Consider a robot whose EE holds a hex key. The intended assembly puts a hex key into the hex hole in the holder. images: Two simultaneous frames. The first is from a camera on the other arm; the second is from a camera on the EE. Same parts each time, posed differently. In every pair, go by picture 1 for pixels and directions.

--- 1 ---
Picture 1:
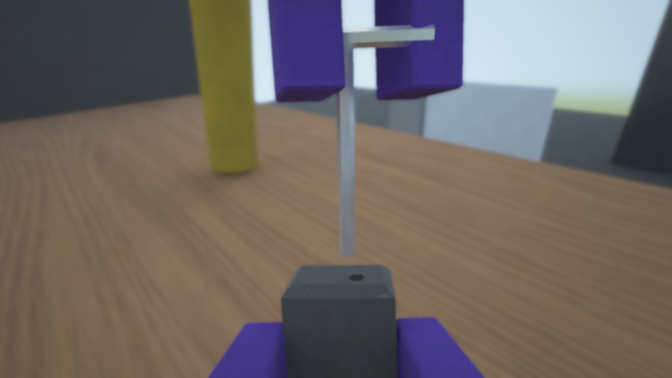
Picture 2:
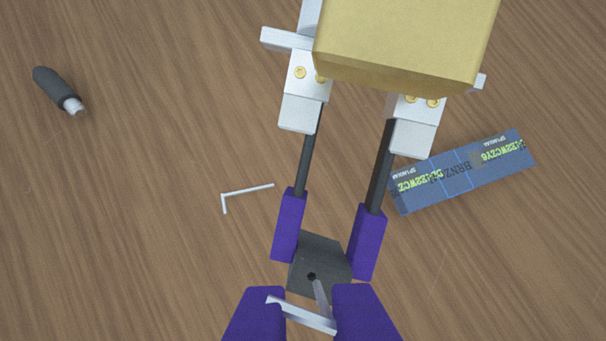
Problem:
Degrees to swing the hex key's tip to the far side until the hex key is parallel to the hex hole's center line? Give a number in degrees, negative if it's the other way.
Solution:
-11
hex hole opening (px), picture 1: (356, 277)
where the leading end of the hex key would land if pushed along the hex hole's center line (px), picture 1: (348, 277)

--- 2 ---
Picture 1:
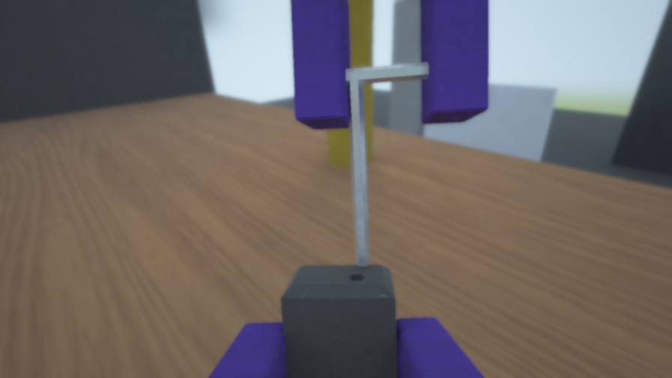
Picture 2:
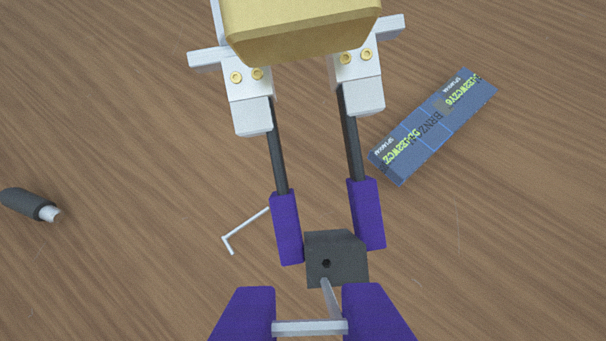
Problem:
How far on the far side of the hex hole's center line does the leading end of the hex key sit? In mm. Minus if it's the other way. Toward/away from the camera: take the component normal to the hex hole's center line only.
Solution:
6
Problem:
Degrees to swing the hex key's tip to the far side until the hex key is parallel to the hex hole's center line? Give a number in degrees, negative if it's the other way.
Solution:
-5
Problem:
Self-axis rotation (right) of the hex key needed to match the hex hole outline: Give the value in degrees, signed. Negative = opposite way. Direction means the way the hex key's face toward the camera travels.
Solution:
3
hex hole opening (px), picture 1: (356, 277)
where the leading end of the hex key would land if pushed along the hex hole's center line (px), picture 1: (363, 266)

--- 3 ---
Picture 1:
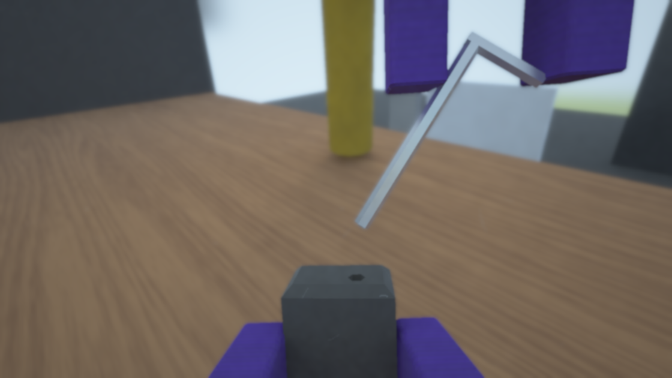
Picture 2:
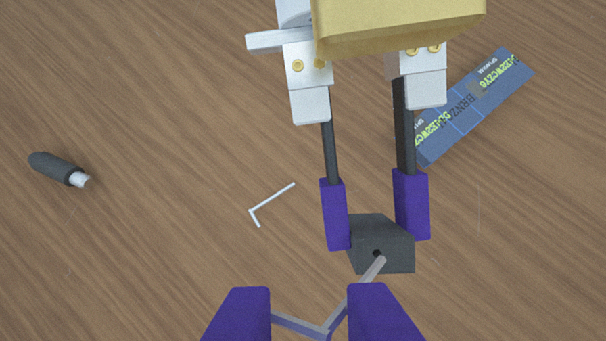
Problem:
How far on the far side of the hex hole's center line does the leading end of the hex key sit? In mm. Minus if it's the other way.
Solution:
-2
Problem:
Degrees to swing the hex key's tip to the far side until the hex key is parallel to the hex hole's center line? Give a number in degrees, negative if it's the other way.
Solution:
5
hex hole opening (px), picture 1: (356, 277)
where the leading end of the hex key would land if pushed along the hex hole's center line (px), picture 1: (362, 281)

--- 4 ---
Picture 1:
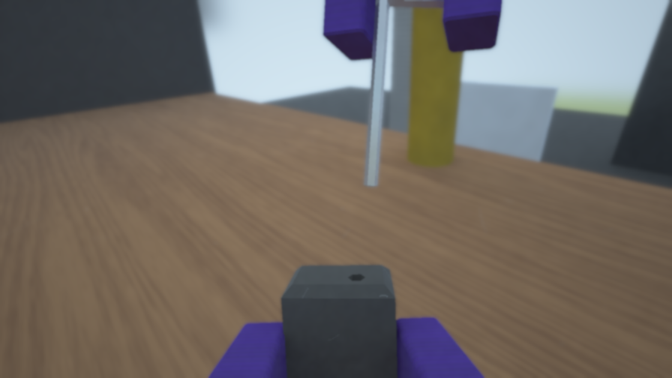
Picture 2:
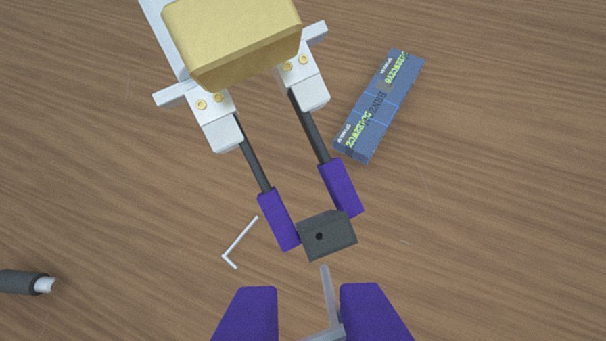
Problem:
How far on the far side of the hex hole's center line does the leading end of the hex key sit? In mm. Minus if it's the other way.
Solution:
8
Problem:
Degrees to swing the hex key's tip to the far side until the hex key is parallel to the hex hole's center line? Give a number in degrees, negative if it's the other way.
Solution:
5
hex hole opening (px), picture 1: (356, 277)
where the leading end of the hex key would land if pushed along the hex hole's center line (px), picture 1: (373, 263)

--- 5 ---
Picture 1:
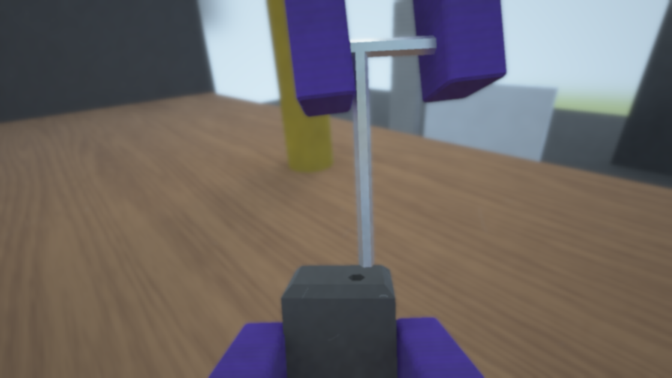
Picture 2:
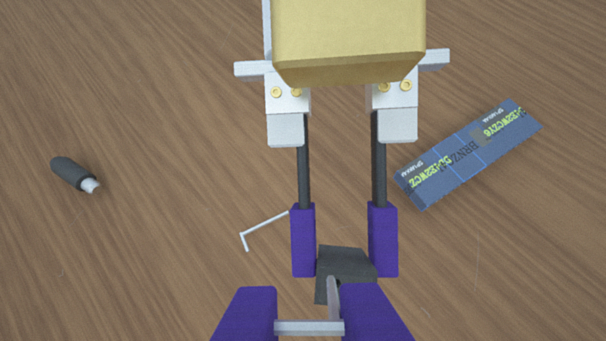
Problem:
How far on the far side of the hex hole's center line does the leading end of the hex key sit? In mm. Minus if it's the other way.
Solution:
-2
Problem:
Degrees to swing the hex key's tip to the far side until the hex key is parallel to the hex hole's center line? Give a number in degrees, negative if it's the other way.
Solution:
-3
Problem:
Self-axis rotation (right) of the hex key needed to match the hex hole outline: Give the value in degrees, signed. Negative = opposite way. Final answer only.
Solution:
-6
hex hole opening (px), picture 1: (356, 277)
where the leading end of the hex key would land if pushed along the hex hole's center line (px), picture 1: (367, 282)
